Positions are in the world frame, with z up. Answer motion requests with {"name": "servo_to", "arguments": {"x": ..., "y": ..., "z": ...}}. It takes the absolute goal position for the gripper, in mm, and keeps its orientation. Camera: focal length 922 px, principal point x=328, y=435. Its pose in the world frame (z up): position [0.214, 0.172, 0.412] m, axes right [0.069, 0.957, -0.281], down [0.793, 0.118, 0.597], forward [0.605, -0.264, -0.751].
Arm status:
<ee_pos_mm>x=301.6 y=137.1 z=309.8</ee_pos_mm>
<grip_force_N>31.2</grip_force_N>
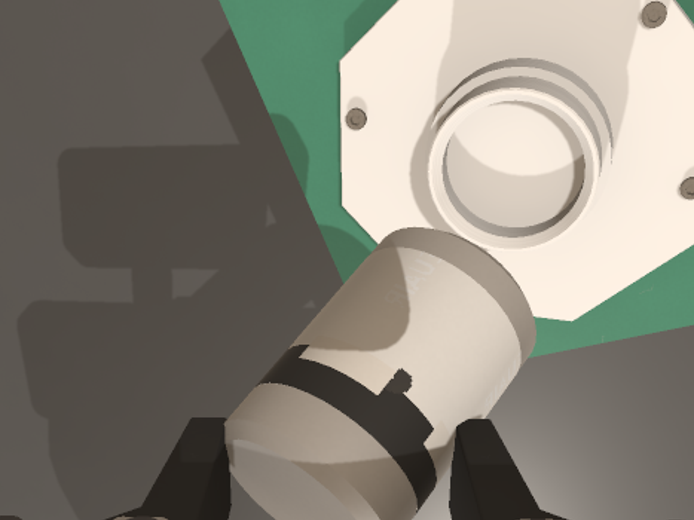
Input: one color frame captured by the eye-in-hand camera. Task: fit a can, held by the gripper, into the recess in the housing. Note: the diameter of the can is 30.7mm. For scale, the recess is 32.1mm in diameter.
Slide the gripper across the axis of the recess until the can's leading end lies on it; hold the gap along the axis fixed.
{"name": "servo_to", "arguments": {"x": 308.5, "y": 137.1, "z": 309.8}}
